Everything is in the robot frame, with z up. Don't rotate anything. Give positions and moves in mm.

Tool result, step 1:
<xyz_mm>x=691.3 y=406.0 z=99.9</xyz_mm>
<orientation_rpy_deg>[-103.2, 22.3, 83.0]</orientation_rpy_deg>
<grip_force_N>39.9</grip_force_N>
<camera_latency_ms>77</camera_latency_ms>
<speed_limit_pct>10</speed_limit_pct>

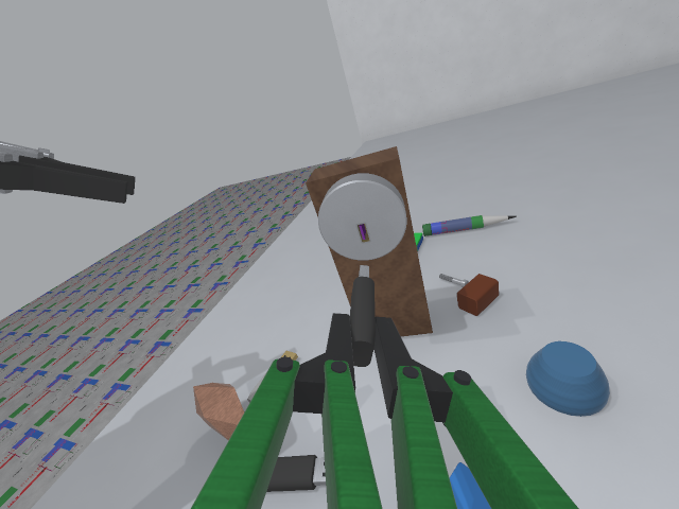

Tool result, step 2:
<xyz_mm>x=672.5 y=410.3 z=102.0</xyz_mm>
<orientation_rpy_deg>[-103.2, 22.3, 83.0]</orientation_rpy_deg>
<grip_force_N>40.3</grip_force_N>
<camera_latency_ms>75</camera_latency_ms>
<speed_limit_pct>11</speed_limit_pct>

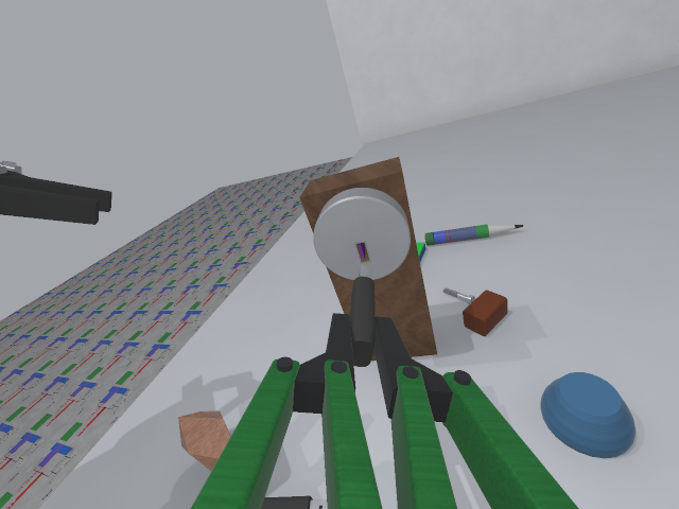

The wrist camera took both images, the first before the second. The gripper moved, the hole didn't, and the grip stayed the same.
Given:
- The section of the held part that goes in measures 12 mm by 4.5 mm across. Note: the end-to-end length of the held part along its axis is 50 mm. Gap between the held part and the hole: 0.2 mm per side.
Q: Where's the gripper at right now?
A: x=672.5 y=410.3 z=102.0
